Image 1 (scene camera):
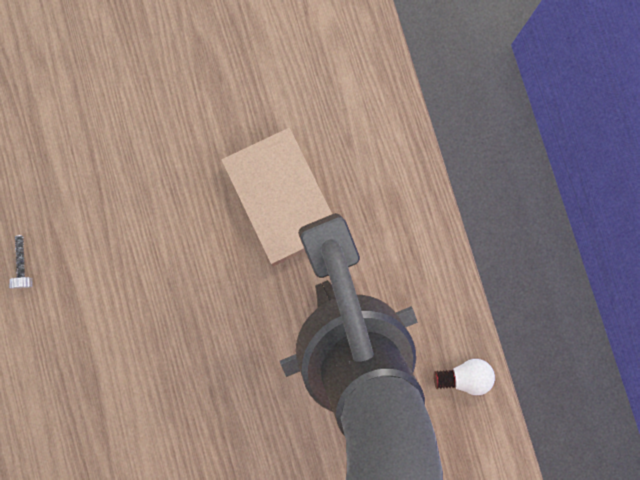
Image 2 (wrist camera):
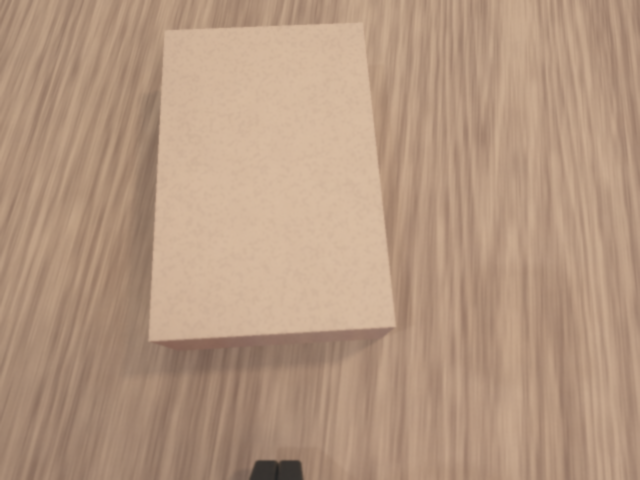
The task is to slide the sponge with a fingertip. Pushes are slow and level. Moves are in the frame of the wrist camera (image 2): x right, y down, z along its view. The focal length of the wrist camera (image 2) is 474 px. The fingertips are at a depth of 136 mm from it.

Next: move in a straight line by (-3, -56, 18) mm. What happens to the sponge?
It slides along with almost no turn.

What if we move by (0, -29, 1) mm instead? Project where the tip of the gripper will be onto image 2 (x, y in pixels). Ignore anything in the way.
(279, 372)

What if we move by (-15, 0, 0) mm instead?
(226, 473)

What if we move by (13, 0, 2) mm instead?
(322, 470)
